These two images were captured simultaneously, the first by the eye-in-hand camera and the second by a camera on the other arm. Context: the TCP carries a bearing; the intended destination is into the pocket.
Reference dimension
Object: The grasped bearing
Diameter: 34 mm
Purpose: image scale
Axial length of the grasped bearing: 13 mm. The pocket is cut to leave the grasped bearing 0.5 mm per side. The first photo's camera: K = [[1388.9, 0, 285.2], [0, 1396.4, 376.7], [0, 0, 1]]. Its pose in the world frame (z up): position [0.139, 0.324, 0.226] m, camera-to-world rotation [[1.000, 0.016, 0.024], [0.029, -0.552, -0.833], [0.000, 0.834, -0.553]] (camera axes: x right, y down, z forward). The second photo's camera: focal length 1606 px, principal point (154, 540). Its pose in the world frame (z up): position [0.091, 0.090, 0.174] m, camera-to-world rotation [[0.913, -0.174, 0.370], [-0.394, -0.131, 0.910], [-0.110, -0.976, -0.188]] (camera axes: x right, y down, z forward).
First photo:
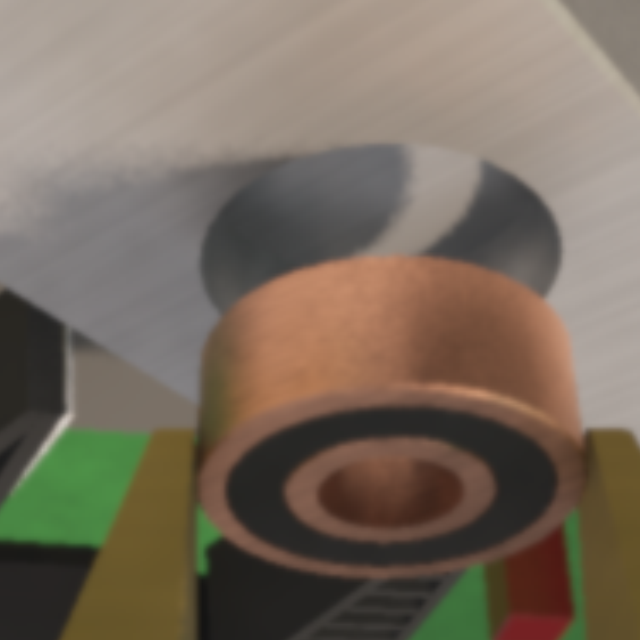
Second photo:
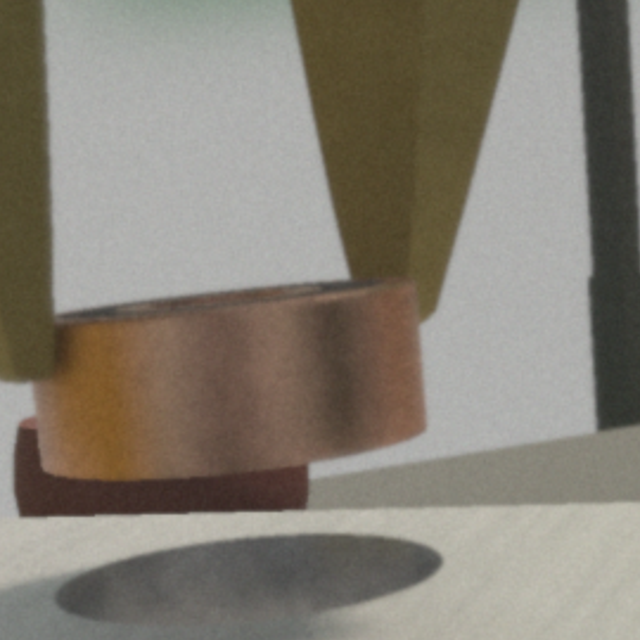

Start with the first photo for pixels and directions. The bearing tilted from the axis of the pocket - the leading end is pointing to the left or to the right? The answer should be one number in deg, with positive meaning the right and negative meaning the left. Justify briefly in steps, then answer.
Leading end at (384, 371)
10 mm back along its center line: (389, 466)
If it were straight, that would be at (389, 466)
The difference has a component of 0.0 px to the left
At about 11.4 px/mm, that's 0.0 / 11.4 = 0.0 mm
Its back end leans asin(0.0 / 10) = 0° that way
Answer: 0
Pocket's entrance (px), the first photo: (379, 268)
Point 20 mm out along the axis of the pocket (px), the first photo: (388, 447)
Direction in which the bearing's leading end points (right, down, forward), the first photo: [0.00, -0.83, 0.55]
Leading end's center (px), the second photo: (233, 443)
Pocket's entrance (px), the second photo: (246, 574)
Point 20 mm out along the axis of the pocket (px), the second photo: (224, 352)
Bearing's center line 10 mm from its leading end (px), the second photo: (221, 330)
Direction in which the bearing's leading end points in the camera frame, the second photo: [0.11, 0.98, 0.19]
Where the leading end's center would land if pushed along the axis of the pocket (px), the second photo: (246, 574)
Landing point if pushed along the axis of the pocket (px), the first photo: (379, 268)
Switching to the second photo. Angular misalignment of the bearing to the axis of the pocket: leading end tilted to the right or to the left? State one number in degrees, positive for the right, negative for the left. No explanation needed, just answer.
0
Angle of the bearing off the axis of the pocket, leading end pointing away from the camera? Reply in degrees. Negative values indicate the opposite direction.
0
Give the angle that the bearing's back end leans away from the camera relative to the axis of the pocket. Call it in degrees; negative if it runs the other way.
0
